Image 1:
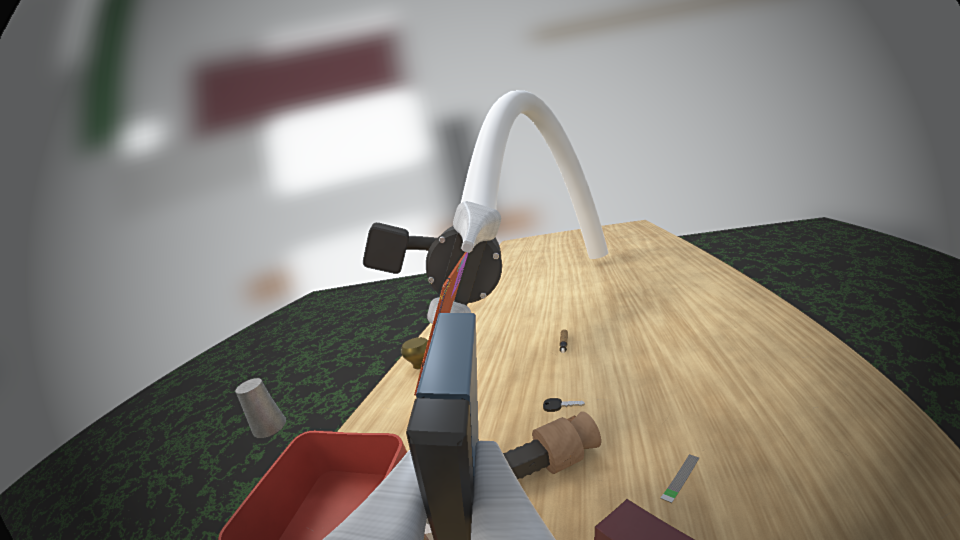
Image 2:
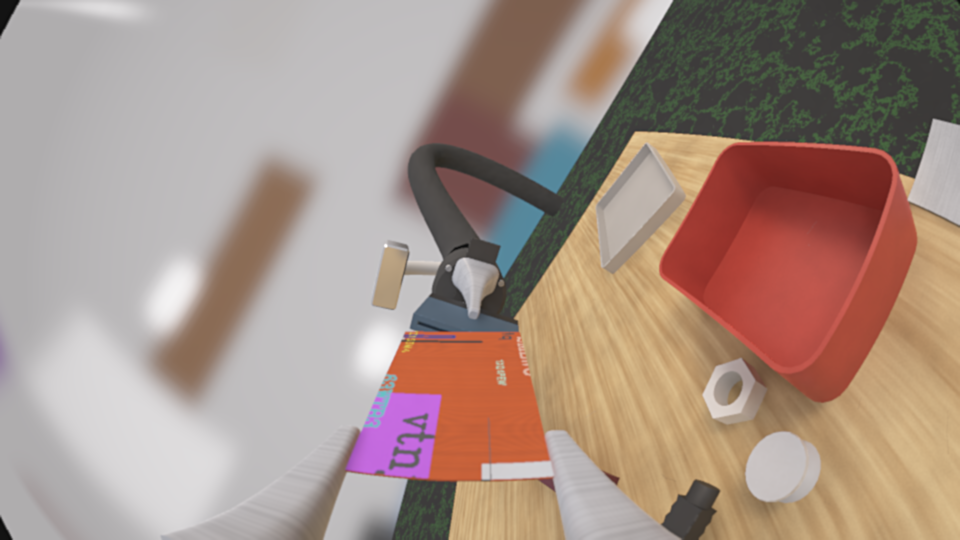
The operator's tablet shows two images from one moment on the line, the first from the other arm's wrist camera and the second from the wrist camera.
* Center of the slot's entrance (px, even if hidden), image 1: (461, 397)
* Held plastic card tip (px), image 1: (427, 345)
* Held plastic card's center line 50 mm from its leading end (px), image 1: (448, 305)
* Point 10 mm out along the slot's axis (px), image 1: (463, 379)
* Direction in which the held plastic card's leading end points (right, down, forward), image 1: [-0.05, 0.25, -0.97]
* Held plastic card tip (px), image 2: (462, 332)
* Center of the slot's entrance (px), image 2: (463, 338)
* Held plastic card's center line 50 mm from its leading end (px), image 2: (454, 397)
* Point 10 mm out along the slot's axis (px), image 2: (461, 345)
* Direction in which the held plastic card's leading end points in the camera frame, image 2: [-0.02, -0.29, 0.96]
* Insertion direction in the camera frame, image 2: [0.06, -0.21, 0.98]
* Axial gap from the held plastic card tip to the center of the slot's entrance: 30.4 mm
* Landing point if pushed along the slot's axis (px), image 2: (469, 312)
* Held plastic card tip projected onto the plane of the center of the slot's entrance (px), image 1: (414, 393)

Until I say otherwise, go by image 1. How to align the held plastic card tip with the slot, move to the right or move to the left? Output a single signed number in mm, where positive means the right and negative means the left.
15.8

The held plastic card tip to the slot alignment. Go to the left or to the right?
Right

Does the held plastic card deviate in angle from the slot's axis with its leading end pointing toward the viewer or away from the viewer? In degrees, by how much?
Toward, 5°

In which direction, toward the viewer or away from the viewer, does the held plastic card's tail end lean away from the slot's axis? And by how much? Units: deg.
Away, 5°

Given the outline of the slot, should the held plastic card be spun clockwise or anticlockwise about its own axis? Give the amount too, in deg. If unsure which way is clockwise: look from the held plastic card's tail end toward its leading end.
Clockwise, 17°

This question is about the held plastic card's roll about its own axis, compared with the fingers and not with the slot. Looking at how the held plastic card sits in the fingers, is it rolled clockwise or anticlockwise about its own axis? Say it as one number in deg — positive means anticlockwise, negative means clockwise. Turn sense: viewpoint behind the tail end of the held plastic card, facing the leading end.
0
